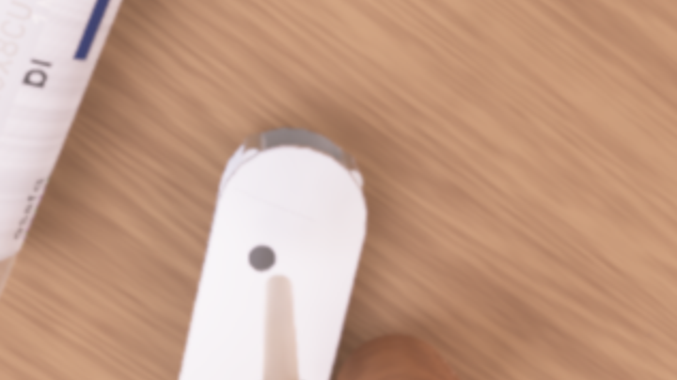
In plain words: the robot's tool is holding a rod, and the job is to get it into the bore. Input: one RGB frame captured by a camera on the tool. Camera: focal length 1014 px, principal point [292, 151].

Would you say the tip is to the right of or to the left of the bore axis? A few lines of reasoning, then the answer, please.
Tip at [278, 288], bore at [262, 258]
Gap along the axis ≈ 18.8 mm
Pushed straight in, it lands at [277, 258]
Its miss has a component of 15.7 px right
Scale that way ≈ 4.81 px/mm
Offset = 15.7 / 4.81 = 3.3 mm
=> right
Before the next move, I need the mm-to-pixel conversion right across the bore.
4.8
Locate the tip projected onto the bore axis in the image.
[261, 289]
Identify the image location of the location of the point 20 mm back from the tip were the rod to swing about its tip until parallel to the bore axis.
[279, 327]
